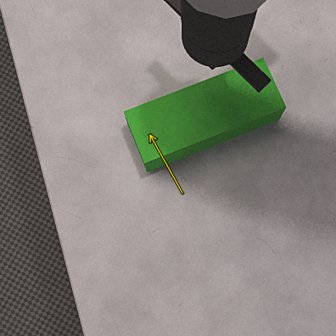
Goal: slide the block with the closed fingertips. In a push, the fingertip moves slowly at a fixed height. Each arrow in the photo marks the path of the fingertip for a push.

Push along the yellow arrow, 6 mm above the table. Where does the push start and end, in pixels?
From (182, 193) to (150, 135)

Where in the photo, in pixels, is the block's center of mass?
(204, 115)

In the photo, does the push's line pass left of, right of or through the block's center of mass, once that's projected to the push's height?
Left of it

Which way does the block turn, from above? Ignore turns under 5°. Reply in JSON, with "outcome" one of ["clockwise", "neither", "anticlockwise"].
{"outcome": "clockwise"}
